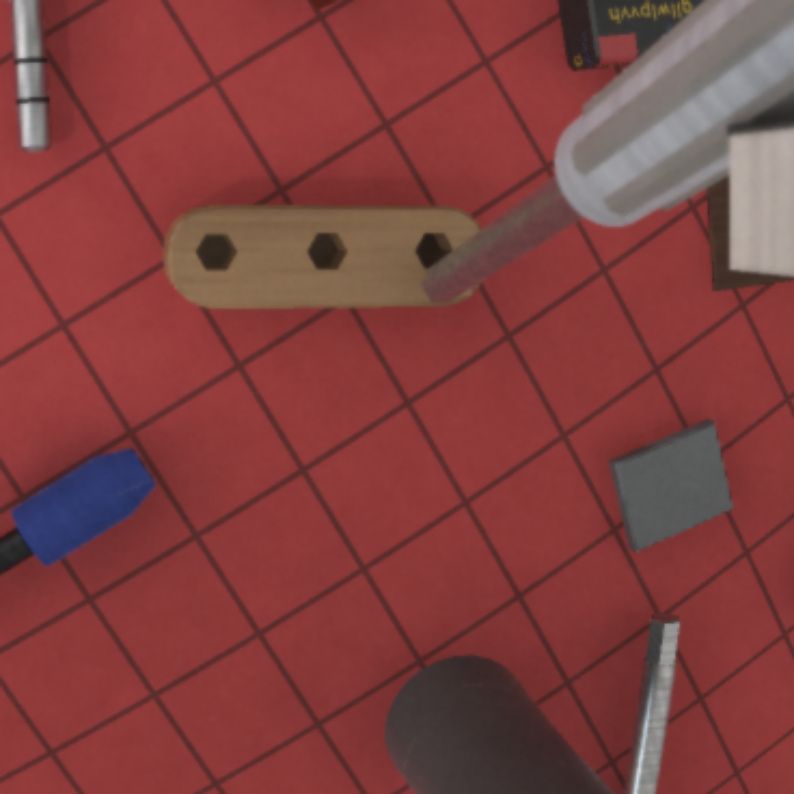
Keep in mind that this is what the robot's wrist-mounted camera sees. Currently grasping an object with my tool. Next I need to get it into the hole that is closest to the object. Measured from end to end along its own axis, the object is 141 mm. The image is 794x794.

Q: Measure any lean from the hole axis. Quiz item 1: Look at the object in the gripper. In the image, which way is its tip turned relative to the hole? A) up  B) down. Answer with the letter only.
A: B
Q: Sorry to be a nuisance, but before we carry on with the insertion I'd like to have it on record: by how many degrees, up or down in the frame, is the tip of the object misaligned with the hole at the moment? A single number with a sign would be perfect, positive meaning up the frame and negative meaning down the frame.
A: -15°
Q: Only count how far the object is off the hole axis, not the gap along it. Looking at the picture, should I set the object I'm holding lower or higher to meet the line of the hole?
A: higher
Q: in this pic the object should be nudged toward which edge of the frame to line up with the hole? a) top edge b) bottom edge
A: a
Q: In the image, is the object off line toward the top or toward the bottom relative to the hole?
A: Toward the bottom
